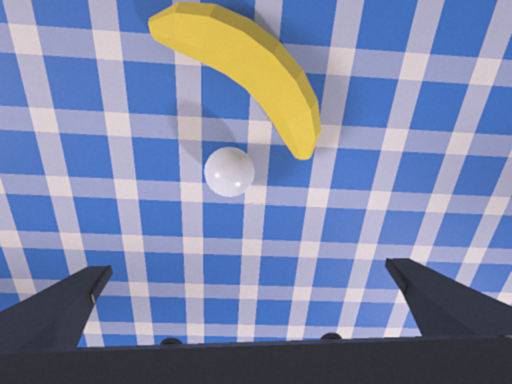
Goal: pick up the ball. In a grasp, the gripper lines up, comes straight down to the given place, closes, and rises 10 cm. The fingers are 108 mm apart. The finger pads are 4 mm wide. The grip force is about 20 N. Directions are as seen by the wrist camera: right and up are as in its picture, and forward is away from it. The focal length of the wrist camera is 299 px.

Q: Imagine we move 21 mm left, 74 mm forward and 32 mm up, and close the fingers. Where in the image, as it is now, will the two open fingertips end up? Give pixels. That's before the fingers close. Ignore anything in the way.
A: (135, 189) and (304, 185)

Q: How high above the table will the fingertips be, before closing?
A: 38 mm

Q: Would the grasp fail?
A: Yes.

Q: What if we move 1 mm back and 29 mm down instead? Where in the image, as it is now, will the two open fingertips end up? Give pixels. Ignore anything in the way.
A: (110, 345) and (386, 336)

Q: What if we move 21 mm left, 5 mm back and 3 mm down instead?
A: (49, 279) and (335, 271)
